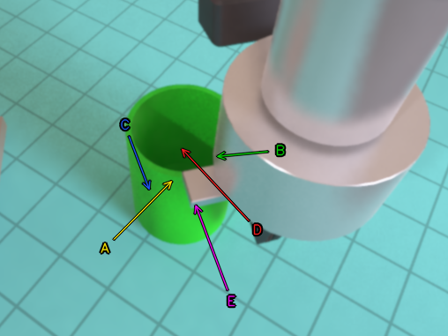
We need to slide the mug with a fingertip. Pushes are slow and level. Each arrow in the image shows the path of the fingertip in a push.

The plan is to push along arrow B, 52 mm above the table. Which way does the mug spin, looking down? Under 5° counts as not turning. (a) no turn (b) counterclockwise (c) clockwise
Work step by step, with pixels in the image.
The push goes from (267, 151) to (217, 156).
In the image, it goes mostly left.
The center of mass is at (189, 168). Projected to the push's height, it's at (190, 156).
The push's line passes through the center of mass.
Pushing left, through the center of mass, slides it with almost no turn.
Answer: a
